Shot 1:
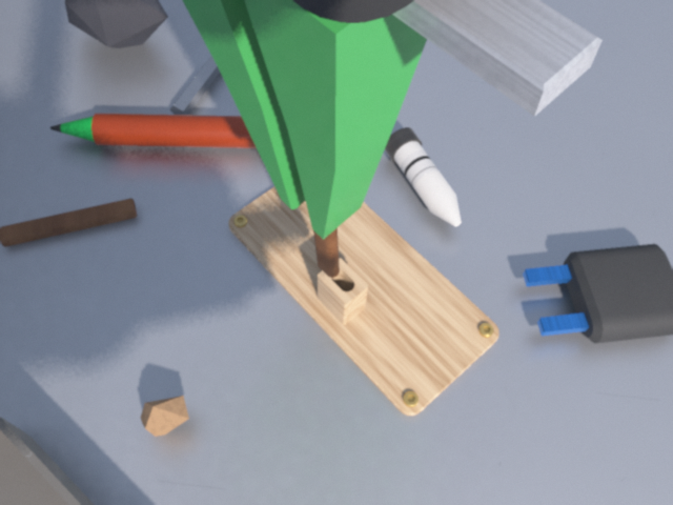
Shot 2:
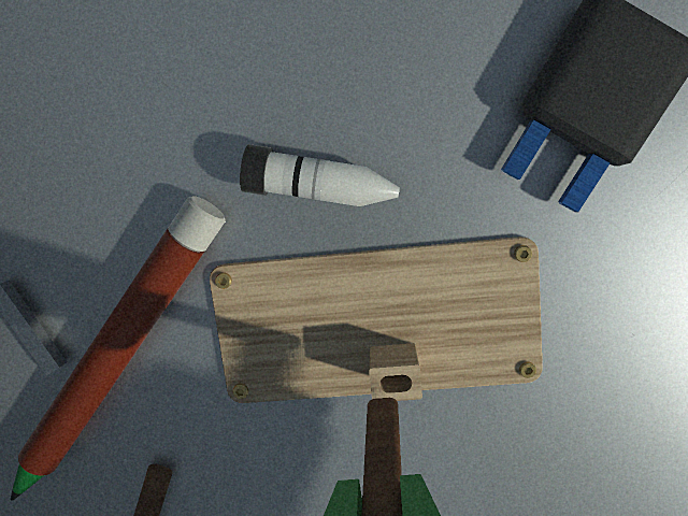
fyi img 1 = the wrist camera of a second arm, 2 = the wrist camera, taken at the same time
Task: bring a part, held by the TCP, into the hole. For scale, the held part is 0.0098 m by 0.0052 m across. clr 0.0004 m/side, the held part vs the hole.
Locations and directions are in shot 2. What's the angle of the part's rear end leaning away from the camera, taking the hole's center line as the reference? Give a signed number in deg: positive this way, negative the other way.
3

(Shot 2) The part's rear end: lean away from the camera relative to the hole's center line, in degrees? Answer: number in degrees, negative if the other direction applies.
3

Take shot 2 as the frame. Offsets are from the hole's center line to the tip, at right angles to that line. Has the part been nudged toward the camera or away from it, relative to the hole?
Away from it

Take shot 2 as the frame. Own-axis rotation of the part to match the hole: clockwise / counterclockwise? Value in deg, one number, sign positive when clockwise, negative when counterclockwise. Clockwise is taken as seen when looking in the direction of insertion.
1
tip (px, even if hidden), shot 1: (328, 268)
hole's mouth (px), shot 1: (342, 280)
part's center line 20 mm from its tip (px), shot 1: (326, 241)
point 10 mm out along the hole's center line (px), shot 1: (343, 268)
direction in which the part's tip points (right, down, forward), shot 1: [0.03, 0.48, 0.88]
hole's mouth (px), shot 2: (395, 383)
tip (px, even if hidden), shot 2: (382, 404)
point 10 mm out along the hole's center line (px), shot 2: (396, 397)
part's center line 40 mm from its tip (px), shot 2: (382, 486)
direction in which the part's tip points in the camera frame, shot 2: [0.07, -0.26, 0.96]
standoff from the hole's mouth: 7.3 mm
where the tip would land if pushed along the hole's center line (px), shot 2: (382, 394)
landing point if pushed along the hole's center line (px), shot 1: (328, 277)
